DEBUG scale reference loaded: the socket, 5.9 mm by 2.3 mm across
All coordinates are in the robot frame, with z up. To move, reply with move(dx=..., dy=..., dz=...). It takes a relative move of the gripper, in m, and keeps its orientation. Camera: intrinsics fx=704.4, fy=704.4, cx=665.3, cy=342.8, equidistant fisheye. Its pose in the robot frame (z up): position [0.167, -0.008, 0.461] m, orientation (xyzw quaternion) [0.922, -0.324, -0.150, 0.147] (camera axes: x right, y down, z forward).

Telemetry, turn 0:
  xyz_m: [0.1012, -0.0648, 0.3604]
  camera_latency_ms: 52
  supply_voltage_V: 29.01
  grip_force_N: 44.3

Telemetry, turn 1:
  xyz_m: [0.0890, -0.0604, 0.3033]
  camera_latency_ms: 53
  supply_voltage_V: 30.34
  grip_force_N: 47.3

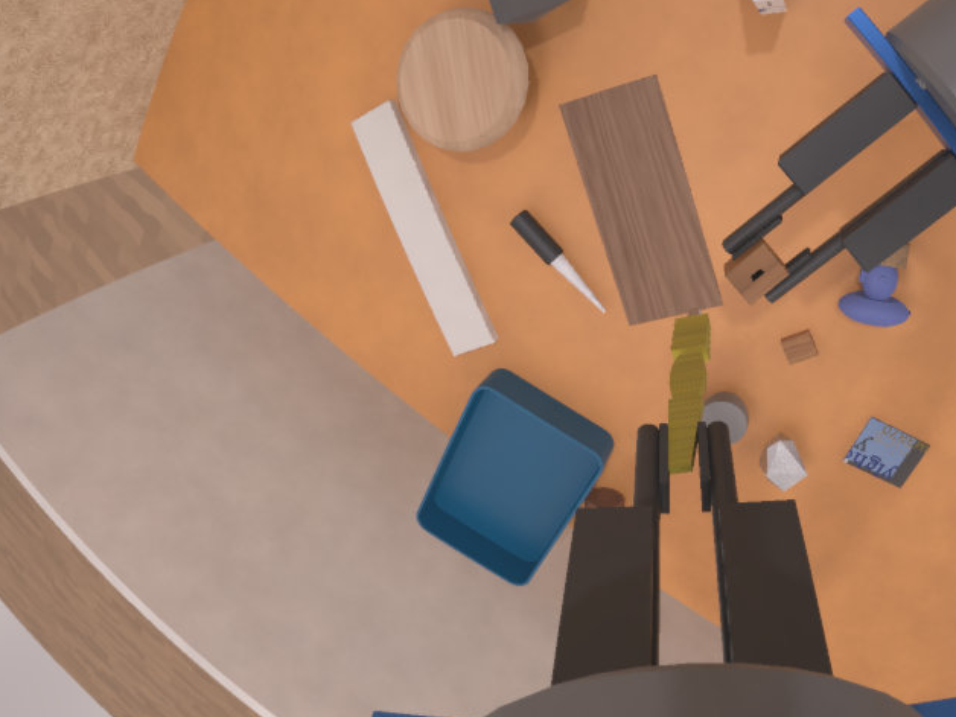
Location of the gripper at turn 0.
[0.1012, -0.0648, 0.3604]
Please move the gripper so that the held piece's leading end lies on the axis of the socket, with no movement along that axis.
move(dx=0.0258, dy=-0.0048, dz=-0.0038)
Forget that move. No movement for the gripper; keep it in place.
move(dx=0.0000, dy=0.0000, dz=0.0000)
